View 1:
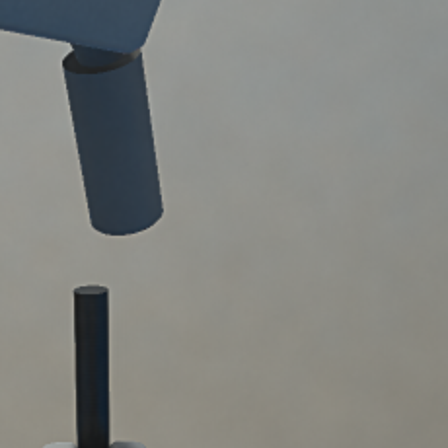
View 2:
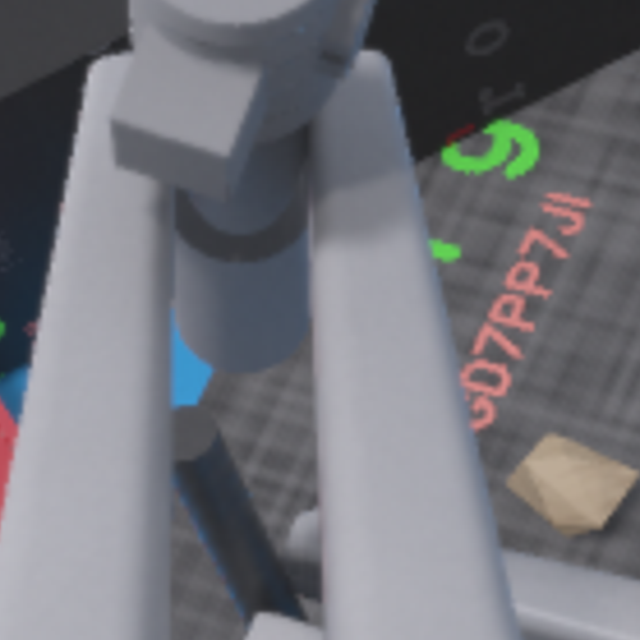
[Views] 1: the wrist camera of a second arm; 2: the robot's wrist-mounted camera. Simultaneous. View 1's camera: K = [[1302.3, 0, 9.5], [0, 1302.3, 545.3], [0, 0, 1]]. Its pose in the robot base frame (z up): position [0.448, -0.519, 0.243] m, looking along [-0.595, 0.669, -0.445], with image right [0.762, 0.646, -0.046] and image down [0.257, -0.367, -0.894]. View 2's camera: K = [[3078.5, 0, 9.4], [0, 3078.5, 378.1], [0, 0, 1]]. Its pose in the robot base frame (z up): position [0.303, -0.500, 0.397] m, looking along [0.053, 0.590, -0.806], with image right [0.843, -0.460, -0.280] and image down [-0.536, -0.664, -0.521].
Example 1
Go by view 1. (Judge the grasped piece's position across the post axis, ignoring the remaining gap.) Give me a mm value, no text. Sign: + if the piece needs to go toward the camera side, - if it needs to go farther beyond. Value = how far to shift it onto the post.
-6.2
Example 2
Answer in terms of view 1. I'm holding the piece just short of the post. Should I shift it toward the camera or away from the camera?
I should shift it away from the camera.
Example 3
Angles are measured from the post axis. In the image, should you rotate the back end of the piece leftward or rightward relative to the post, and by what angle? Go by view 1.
Rightward, 8°
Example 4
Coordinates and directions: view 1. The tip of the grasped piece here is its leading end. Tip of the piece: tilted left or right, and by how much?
Right by 8°
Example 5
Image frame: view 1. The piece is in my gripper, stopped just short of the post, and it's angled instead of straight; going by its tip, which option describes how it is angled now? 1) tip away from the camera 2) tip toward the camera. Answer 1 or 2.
1
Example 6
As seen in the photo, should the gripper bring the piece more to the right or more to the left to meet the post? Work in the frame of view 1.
It should bring it more to the left.
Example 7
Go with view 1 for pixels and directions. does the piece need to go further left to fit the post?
yes
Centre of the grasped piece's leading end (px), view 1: (127,217)
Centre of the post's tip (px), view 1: (90,289)
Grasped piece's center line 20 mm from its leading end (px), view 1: (106,87)
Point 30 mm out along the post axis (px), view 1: (87,87)
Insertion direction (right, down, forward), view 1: [0.04, 0.90, 0.43]
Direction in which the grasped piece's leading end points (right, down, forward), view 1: [0.20, 0.72, 0.66]
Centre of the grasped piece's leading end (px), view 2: (242,310)
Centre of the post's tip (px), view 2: (184,432)
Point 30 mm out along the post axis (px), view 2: (82,224)
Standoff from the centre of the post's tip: 12.3 mm
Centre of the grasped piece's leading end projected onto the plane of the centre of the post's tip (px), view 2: (278,392)
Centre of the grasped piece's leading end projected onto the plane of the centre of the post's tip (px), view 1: (127,299)
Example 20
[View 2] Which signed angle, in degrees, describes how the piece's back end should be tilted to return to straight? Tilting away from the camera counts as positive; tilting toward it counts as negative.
+18°
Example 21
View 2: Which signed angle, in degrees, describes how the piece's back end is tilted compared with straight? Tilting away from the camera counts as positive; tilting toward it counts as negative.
-18°
